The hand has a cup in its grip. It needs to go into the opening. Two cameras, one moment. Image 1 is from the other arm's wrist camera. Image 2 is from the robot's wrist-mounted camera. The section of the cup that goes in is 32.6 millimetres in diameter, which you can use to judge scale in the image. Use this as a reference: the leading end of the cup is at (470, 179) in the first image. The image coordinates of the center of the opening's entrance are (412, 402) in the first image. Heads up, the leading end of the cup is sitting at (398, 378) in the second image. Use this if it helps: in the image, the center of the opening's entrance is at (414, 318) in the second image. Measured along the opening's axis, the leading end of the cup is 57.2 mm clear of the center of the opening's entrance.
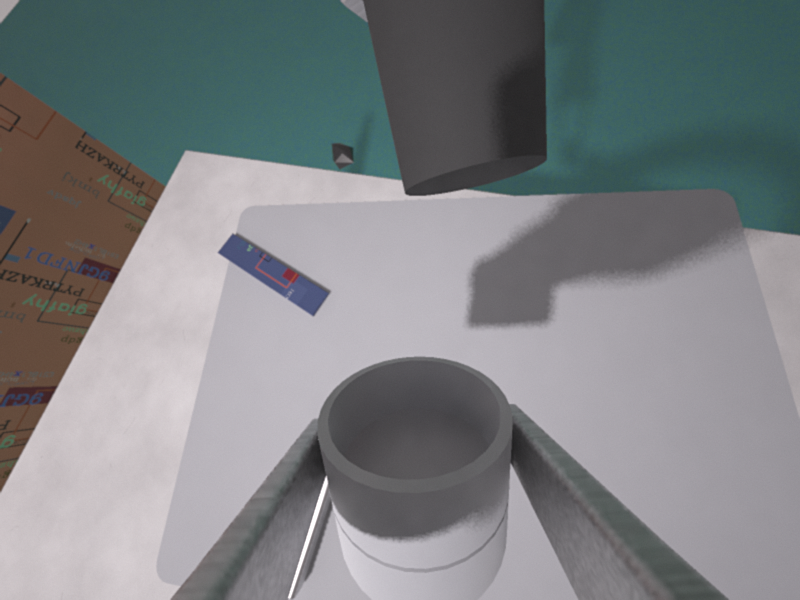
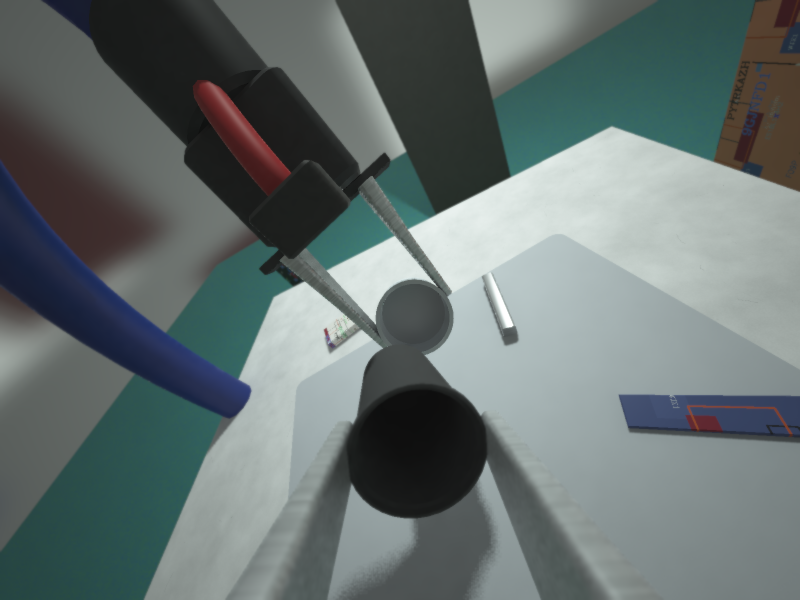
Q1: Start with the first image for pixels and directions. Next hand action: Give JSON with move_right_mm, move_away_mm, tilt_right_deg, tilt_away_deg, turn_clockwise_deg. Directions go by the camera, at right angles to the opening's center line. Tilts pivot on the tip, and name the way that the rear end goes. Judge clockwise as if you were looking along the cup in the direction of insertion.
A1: {"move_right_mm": -17.3, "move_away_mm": -9.2, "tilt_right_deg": 7, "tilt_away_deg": -4, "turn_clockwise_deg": 0}
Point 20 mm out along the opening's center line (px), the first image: (407, 337)
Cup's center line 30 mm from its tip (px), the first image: (453, 34)
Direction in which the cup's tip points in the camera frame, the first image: [0.19, 0.96, 0.22]
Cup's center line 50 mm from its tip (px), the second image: (417, 448)
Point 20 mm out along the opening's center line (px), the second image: (415, 325)
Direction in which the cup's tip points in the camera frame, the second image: [-0.11, -0.11, 0.99]
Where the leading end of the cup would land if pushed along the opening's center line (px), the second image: (400, 343)
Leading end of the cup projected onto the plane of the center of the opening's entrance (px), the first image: (471, 383)
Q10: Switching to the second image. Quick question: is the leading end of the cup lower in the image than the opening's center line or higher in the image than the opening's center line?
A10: Lower
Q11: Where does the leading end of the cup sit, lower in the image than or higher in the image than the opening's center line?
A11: Lower
